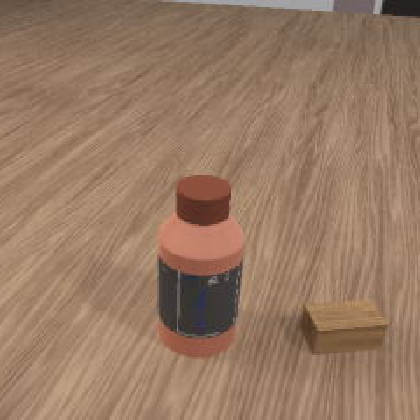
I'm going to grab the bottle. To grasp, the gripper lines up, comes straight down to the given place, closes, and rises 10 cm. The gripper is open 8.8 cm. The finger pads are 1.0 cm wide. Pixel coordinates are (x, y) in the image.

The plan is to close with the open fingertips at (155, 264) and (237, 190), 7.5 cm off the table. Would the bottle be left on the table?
No
